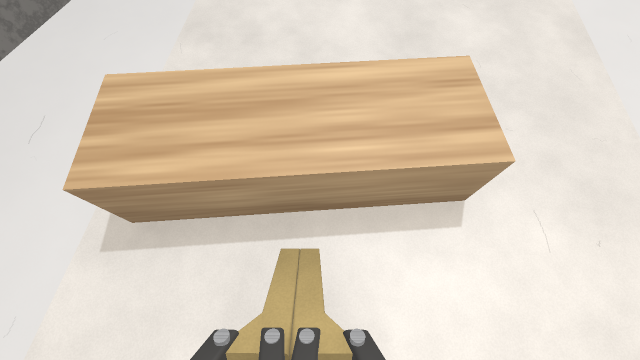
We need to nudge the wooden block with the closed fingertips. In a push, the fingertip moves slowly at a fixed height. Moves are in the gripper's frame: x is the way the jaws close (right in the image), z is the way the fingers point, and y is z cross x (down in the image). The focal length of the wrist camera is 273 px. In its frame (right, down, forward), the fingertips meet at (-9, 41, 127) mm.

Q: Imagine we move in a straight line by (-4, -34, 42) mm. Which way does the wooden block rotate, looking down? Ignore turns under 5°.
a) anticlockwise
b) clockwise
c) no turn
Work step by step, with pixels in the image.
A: The push goes from (300, 267) to (295, 165).
In the image, it goes mostly up.
The center of mass is at (296, 141). Projected to the push's height, it's at (298, 153).
The push's line passes through the center of mass.
Pushing up, through the center of mass, slides it with almost no turn.
Answer: c
